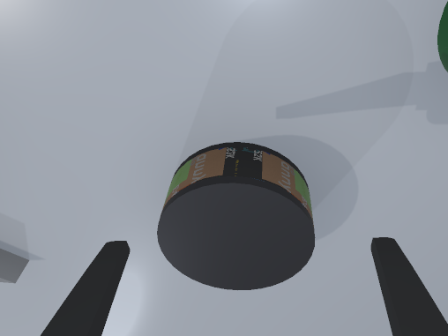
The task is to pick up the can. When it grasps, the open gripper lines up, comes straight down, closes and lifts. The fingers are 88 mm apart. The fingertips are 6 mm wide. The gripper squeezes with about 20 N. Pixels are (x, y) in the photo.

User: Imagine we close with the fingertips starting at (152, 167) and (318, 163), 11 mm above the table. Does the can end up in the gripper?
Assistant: No.
